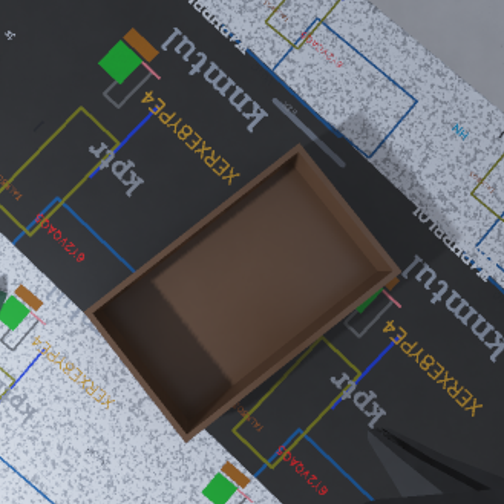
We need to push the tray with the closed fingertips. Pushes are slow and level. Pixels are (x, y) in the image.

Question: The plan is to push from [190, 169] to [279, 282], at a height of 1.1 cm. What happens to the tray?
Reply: It slides, and turns clockwise by about 30° (seen from above).
